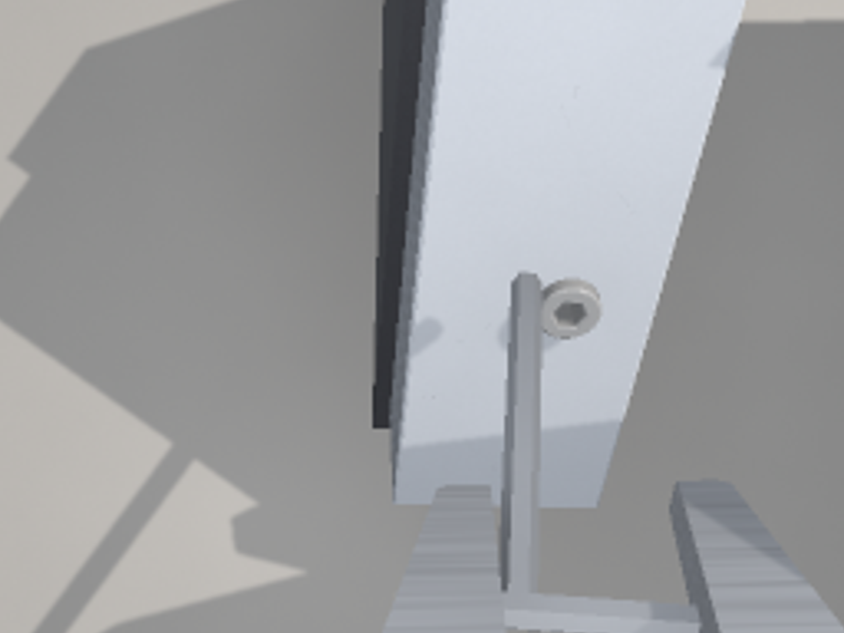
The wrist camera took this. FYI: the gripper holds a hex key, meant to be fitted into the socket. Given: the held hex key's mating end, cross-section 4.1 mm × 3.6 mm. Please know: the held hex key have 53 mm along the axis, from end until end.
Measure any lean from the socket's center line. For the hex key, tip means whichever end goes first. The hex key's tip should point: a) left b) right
a

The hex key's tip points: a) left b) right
b

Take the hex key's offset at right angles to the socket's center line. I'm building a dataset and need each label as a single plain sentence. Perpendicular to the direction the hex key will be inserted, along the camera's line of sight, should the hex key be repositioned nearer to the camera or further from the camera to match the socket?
It should be repositioned further from the camera.

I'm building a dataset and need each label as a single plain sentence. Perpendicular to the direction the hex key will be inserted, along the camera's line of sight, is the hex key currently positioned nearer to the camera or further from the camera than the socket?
It is positioned nearer to the camera.

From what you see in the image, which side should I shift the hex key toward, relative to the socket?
The right

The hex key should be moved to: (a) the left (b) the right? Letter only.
b
